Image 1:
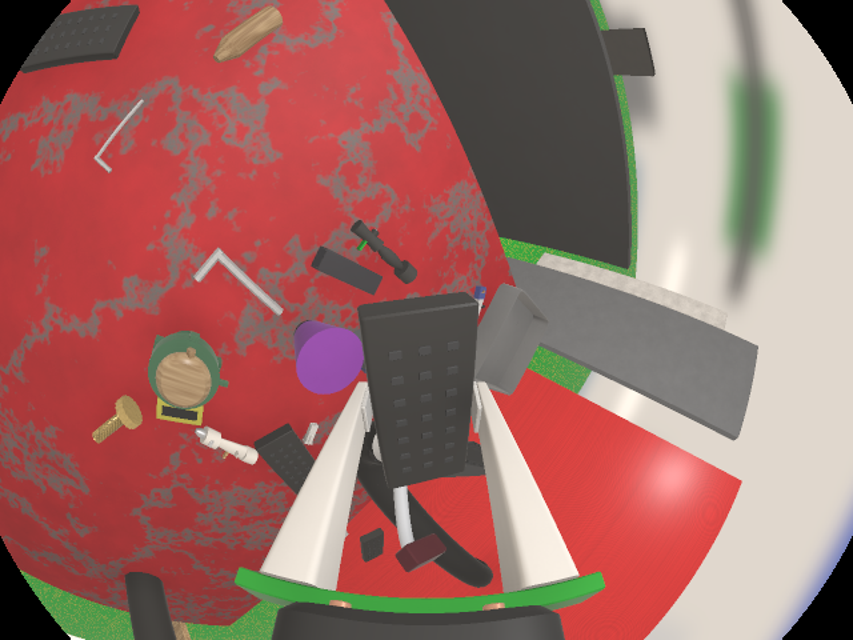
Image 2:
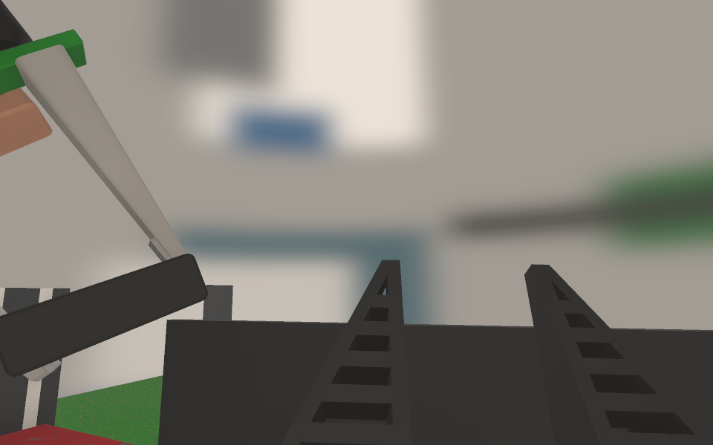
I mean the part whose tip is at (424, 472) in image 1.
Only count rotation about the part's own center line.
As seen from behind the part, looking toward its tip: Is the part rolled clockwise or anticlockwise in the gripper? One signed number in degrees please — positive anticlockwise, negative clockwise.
17
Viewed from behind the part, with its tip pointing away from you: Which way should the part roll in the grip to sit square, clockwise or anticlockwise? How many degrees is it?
17° clockwise
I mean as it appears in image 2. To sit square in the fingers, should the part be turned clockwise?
No
